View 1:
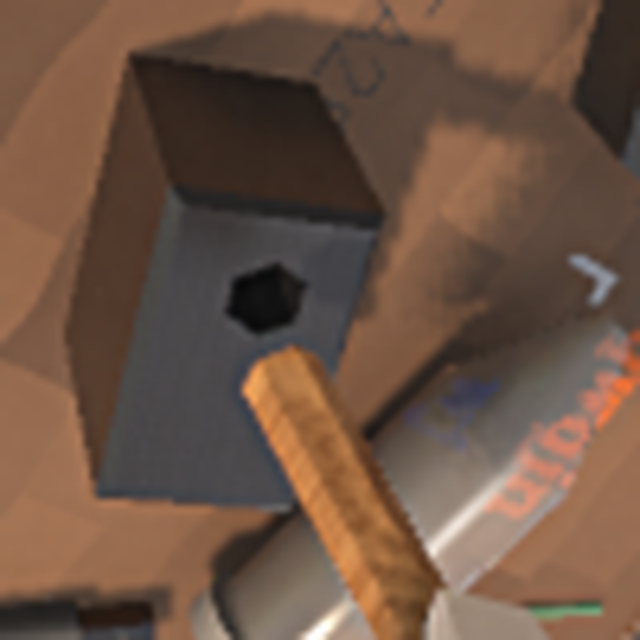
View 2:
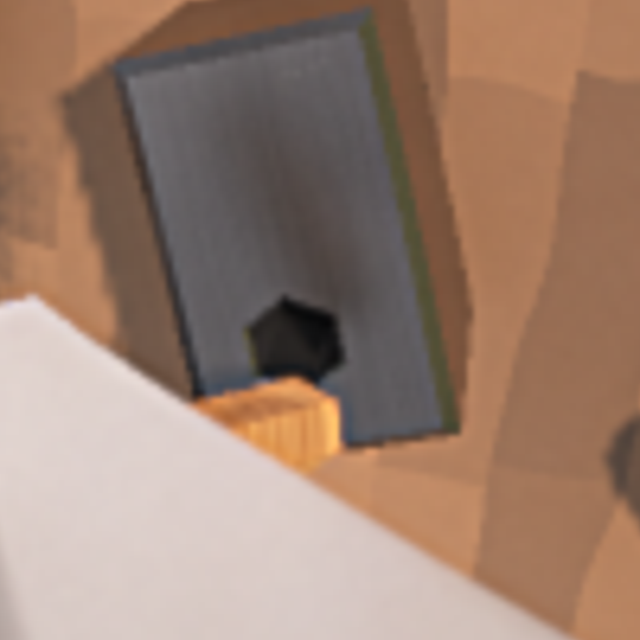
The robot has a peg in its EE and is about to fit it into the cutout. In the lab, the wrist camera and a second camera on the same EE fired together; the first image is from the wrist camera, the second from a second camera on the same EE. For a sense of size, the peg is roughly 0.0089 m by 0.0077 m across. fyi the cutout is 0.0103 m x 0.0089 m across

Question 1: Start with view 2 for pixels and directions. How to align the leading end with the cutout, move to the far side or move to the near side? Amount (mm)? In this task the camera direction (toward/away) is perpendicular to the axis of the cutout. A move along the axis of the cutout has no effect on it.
0 mm
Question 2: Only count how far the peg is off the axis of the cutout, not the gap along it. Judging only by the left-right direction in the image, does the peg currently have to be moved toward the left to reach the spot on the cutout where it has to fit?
Yes
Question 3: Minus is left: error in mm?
3 mm
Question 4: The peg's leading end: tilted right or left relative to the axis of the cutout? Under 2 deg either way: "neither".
Right
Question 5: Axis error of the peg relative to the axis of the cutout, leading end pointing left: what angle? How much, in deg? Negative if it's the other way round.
-25
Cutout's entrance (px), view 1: (267, 302)
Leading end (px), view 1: (280, 371)
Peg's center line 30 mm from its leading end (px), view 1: (404, 599)
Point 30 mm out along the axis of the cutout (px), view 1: (324, 450)
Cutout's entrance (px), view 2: (295, 347)
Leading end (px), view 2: (301, 427)
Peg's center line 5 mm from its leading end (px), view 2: (273, 435)
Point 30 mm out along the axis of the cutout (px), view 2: (248, 471)
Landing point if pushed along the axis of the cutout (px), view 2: (323, 357)
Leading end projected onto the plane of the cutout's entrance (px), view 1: (249, 288)
